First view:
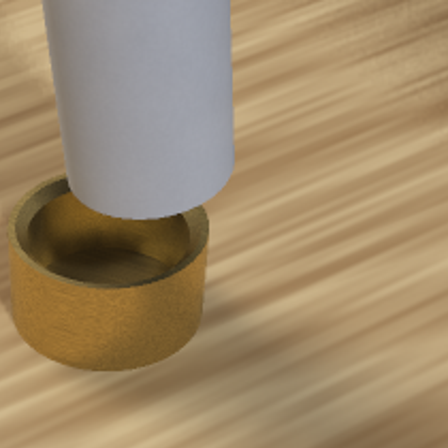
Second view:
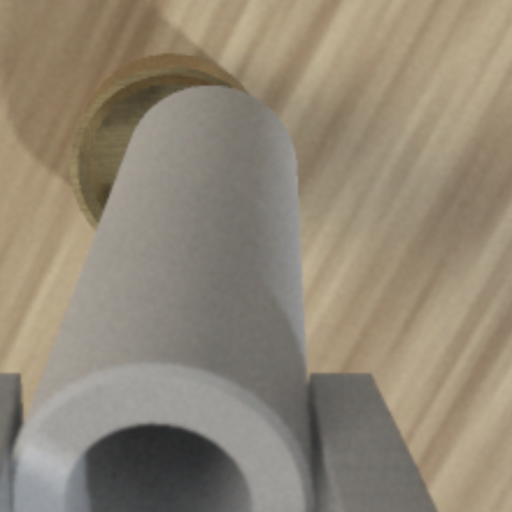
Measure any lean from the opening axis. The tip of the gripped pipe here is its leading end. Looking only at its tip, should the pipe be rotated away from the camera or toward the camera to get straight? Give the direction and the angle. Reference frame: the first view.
Toward the camera, 2°
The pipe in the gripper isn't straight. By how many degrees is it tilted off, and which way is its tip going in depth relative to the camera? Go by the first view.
2°, tip away from the camera
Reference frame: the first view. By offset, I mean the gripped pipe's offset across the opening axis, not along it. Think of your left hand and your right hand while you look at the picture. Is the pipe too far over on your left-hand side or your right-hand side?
It's too far over on the right-hand side.
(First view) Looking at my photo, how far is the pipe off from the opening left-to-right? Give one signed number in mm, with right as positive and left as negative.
+7.1 mm
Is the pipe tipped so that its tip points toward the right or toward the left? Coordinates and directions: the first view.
Its tip points toward the right.
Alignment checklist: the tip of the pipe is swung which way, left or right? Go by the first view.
right
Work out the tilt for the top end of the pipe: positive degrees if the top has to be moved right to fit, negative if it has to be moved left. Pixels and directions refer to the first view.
+6°
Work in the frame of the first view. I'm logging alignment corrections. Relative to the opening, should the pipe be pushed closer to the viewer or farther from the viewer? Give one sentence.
It should be pushed farther from the viewer.
